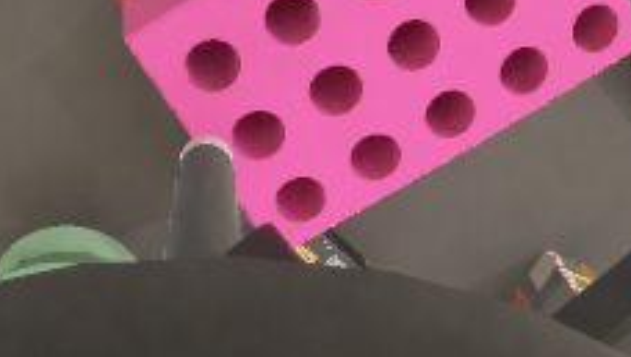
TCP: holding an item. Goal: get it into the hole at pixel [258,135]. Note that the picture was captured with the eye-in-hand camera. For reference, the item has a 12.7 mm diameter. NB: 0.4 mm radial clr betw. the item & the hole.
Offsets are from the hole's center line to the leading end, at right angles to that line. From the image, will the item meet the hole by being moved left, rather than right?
No
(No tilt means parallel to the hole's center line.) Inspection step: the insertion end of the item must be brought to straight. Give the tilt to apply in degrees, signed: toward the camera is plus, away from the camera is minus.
17.4°
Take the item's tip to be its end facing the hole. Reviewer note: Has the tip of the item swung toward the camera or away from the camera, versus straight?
The tip has swung 17.4° away from the camera.
